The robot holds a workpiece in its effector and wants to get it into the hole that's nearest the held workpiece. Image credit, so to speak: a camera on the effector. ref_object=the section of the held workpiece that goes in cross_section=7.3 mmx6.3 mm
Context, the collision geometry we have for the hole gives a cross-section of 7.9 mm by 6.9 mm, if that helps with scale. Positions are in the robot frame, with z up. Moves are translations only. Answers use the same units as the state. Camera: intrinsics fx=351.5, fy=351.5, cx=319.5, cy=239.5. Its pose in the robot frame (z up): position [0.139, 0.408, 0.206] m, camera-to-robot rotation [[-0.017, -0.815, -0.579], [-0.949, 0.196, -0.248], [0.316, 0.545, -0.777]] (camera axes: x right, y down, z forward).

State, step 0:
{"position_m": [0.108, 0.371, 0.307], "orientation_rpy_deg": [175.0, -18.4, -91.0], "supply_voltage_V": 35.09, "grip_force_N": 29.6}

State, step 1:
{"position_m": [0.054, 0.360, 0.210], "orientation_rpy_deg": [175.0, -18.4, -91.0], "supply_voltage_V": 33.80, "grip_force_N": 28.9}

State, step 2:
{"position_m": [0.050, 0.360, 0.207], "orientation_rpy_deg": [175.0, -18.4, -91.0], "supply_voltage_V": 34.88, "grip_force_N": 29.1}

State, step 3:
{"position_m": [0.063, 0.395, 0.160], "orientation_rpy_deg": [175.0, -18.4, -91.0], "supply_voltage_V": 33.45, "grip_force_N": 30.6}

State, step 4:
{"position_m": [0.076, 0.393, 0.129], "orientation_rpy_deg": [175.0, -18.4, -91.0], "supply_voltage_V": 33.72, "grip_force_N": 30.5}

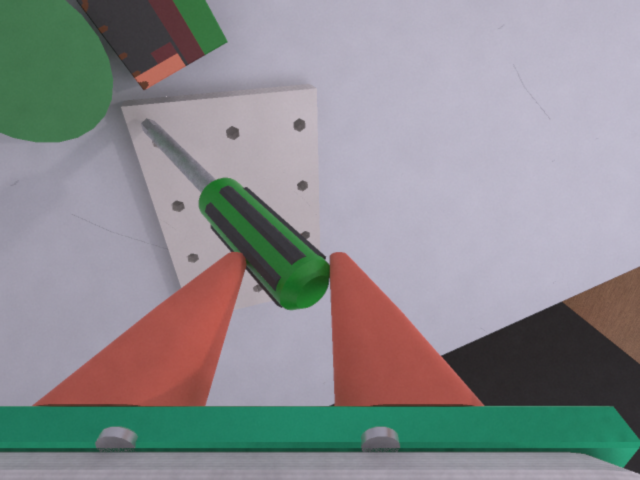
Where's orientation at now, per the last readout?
[175.0, -18.4, -91.0]
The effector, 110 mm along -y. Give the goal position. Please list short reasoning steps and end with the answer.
Now at [0.076, 0.393, 0.129]
Move by [0.000, -0.110, 0.000]
x: 0.076 + 0.000 = 0.076
y: 0.393 - 0.110 = 0.283
z: 0.129 + 0.000 = 0.129
Final answer: [0.076, 0.283, 0.129]
